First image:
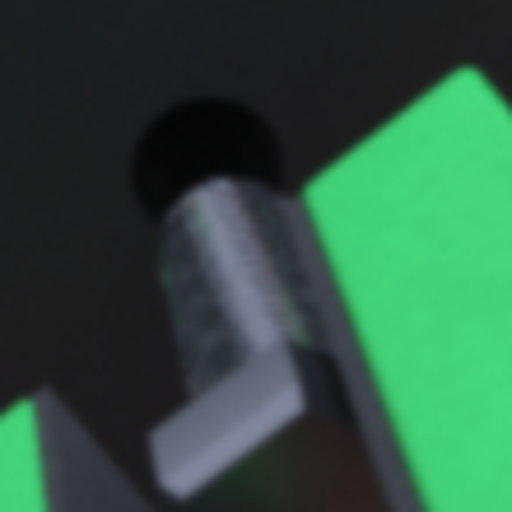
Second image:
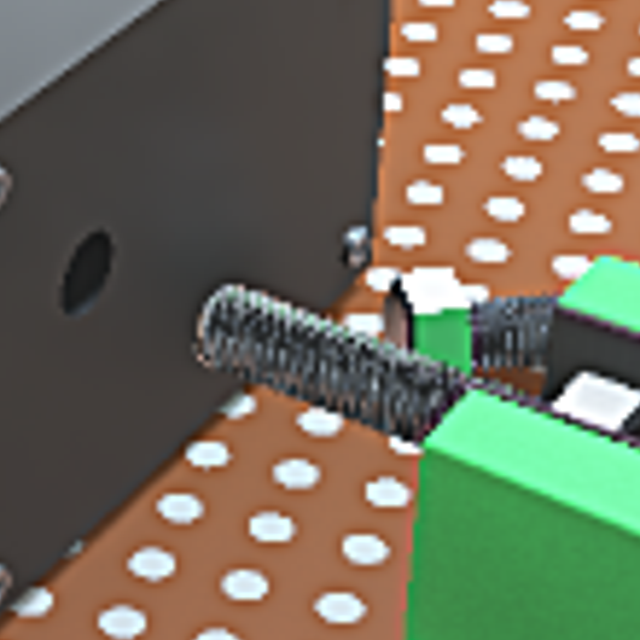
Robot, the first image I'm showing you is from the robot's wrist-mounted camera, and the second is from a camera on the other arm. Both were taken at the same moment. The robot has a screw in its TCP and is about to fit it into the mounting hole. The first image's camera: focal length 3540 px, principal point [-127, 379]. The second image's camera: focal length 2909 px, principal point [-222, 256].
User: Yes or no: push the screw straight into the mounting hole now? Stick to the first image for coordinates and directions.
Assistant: Yes. It's lined up and straight, so slide it straight in.

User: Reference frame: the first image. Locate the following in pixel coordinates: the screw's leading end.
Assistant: [231, 249]

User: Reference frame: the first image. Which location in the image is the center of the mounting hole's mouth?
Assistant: [207, 171]

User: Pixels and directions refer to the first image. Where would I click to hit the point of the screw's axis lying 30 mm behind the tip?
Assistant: [294, 460]

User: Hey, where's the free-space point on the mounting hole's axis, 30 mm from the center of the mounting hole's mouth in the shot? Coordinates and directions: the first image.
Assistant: [262, 351]

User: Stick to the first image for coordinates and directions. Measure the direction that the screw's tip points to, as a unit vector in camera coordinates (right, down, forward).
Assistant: [0.00, -0.35, 0.94]

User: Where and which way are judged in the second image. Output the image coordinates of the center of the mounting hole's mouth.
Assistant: [87, 274]

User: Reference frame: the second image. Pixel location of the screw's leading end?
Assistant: [216, 323]

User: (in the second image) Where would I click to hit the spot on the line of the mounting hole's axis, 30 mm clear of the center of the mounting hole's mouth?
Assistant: [374, 382]

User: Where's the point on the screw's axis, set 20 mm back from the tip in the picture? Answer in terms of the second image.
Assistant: [414, 398]

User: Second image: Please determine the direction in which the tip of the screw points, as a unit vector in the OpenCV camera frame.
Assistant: [-0.78, -0.31, 0.54]

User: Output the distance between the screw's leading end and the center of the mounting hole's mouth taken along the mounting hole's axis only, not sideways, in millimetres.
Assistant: 14 mm

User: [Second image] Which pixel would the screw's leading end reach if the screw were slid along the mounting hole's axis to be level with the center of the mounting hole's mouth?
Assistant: [87, 274]

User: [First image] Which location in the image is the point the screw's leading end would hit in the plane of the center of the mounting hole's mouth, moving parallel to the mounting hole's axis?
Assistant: [208, 171]
